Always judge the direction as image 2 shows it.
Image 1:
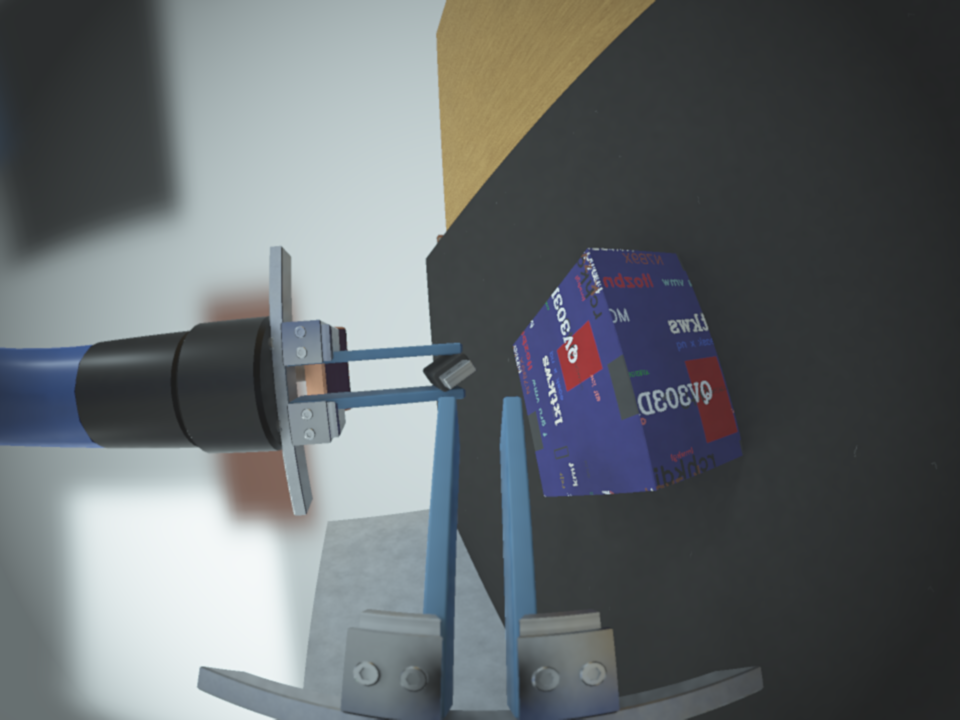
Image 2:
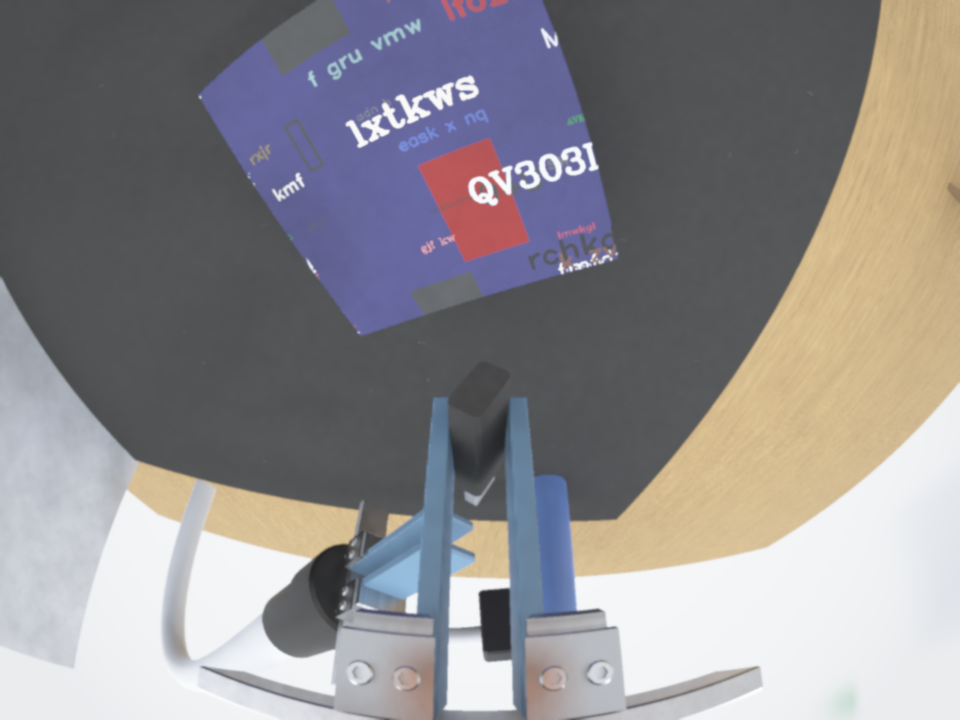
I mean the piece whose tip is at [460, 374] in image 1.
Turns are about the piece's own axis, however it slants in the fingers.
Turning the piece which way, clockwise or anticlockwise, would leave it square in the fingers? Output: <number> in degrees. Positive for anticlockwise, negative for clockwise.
31
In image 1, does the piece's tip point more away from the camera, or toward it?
Toward
